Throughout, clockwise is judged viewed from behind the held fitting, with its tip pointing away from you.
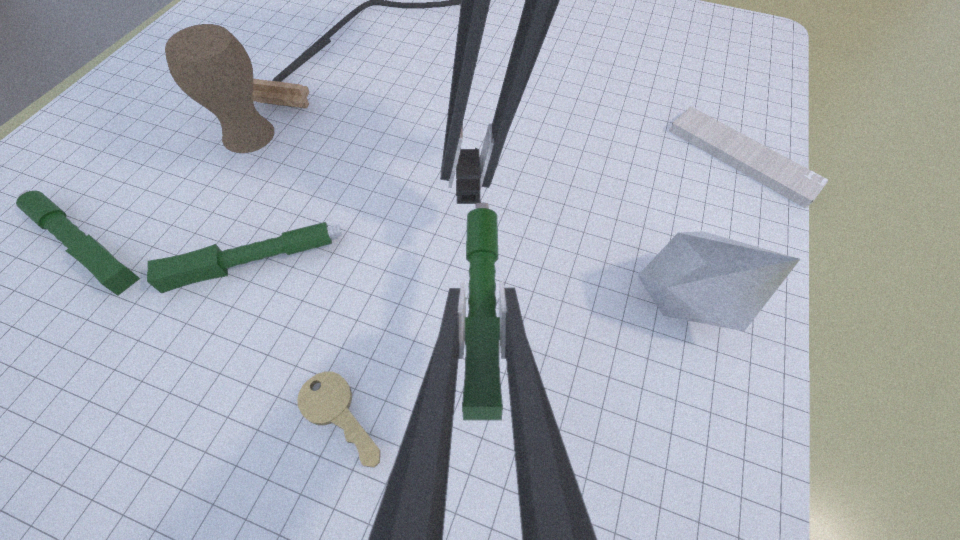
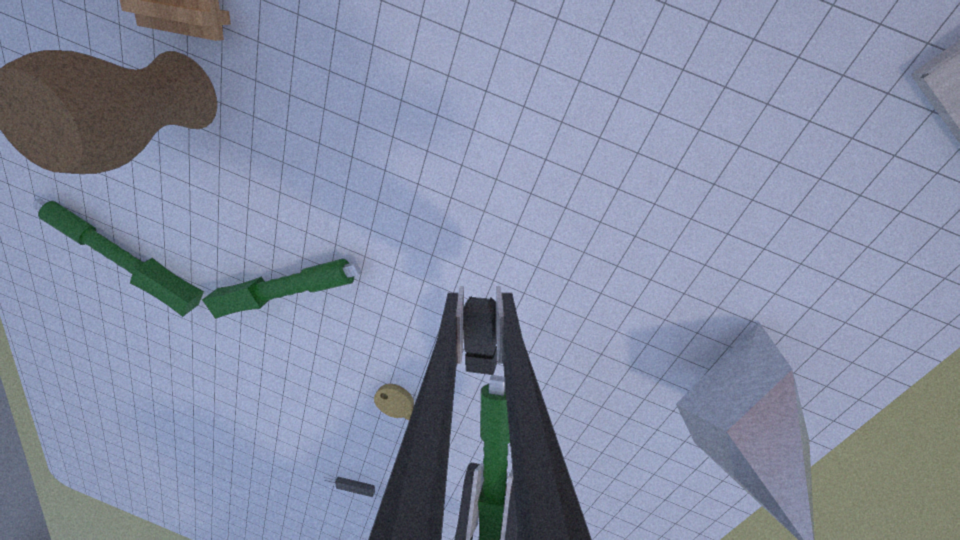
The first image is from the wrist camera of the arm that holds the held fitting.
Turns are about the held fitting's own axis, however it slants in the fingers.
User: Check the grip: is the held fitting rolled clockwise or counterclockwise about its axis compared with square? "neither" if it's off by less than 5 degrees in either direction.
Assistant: neither
